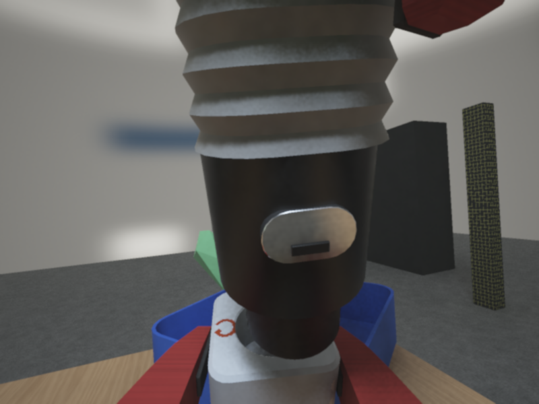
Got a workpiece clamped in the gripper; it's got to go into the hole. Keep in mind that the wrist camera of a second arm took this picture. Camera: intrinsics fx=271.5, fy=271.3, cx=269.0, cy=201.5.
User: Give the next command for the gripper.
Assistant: Tilt the workpiece's rear end 4 degrees to the right and 5 degrees away from the viewer, pivoting on its tip. Shift the workpiece 4 mm to the left and 9 mm away from the viewer. Then push it straight in.
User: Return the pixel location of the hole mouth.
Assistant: [273, 323]
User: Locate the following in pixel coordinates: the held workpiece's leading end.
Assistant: [292, 319]
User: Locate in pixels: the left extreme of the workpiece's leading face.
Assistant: [250, 319]
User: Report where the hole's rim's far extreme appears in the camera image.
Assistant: [275, 298]
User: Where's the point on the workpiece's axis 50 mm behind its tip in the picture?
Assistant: [282, 33]
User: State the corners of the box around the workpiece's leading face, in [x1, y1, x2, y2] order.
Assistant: [250, 290, 337, 359]
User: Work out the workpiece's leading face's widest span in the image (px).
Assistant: 87 px
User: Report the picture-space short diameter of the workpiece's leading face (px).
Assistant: 69 px
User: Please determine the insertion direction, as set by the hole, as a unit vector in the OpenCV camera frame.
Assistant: [-0.02, 0.95, 0.32]
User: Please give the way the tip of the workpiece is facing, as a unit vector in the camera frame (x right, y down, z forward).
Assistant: [0.06, 0.92, 0.39]
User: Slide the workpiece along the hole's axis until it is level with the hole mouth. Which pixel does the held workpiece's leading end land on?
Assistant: [290, 356]
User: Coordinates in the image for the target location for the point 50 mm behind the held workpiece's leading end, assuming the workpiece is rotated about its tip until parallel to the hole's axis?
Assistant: [307, 39]
